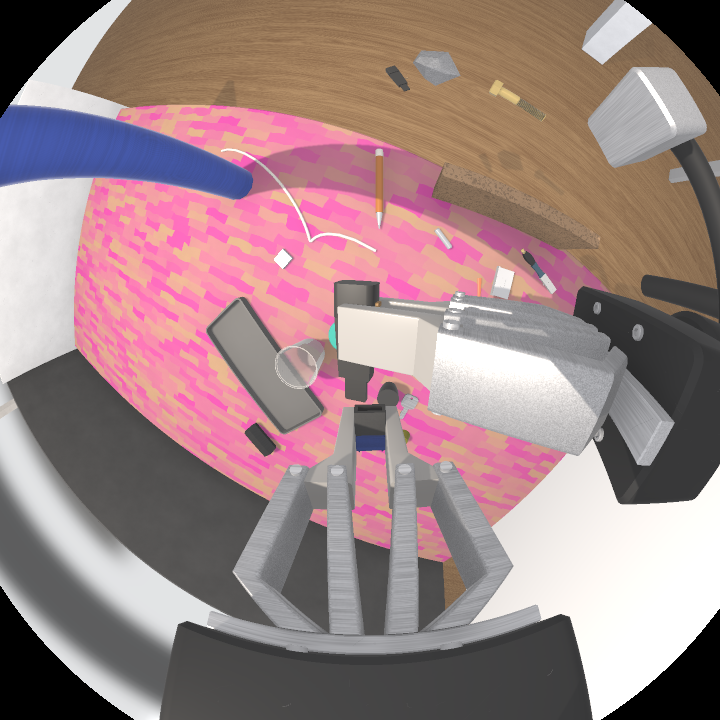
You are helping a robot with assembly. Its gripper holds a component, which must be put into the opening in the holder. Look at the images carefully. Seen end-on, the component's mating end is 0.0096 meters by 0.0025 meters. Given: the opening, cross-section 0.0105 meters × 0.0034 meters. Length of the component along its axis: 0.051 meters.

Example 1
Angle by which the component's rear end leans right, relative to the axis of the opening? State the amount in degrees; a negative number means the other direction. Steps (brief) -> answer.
Tip at (356, 399)
50 mm back along its center line: (356, 286)
If it were straight, that would be at (351, 286)
The difference has a component of 5.8 px right
At about 2.64 px/mm, that's 5.8 / 2.64 = 2.2 mm
Its rear end leans asin(2.2 / 50) = 3° that way, so its tip points left
So: 3

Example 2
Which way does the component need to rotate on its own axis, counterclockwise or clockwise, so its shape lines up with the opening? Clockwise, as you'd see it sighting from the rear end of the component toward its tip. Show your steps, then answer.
Across its tip, its midline runs from (346, 397) to (365, 401)
Matched to the opening, that would run from (346, 399) to (366, 399)
So it's rolled about 19° clockwise
So: Counterclockwise

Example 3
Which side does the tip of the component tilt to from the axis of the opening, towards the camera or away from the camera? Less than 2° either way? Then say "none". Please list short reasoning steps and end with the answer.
If it were straight, the component would be seen about 57° from end-on
It's seen about 57° from end-on
Its rear end leans 57 - 57 = 0°
So: none

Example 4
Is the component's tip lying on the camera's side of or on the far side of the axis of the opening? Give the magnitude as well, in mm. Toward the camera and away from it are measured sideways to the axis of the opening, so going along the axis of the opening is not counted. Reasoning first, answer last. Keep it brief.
Tip at (356, 399), opening at (369, 408)
Gap along the axis ≈ 2.1 mm
Pushed straight in, it lands at (356, 403)
Its miss has a component of 5.8 px away from the camera
Scale that way ≈ 1.25 px/mm
Offset = 5.8 / 1.25 = 4.6 mm
So: Far side, 4.6 mm

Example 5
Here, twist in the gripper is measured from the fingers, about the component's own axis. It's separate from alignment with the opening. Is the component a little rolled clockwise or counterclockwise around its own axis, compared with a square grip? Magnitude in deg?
Counterclockwise, 3°
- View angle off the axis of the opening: 55°
